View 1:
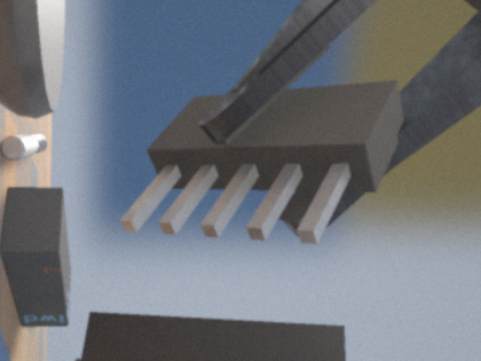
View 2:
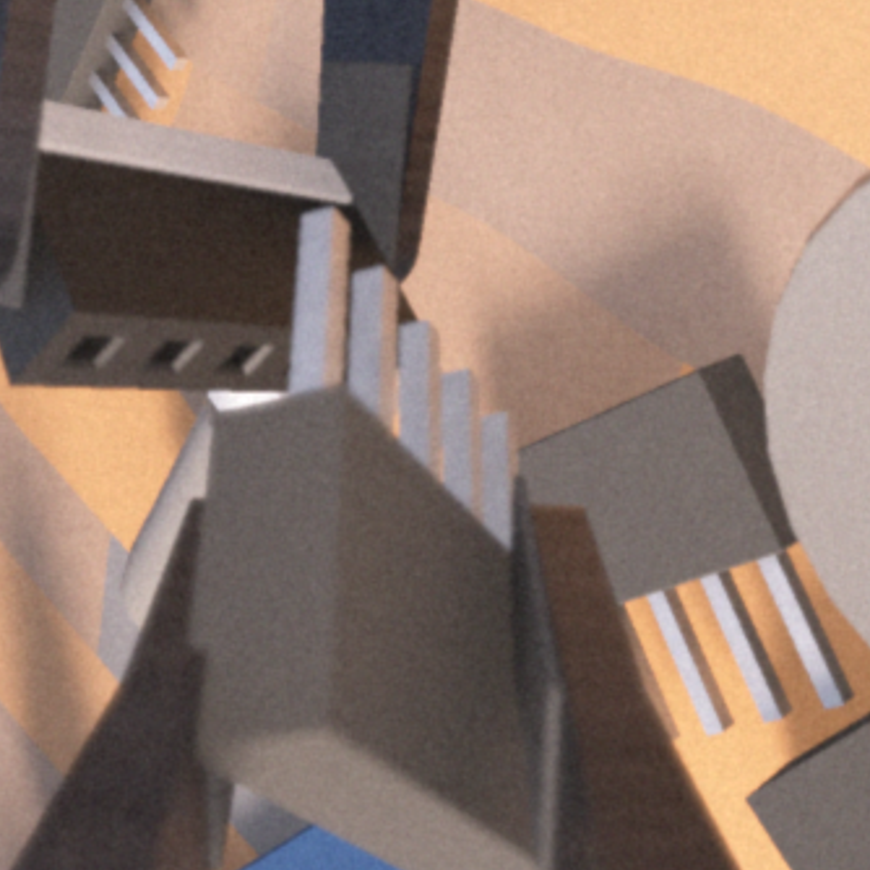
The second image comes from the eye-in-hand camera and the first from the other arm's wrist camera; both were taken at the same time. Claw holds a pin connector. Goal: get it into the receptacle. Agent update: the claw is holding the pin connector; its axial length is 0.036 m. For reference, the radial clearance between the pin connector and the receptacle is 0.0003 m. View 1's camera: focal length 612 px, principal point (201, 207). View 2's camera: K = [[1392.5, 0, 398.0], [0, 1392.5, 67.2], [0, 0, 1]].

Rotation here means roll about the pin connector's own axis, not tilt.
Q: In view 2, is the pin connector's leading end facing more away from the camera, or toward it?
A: away
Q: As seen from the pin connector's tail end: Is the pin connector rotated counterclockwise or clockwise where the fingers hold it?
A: counterclockwise
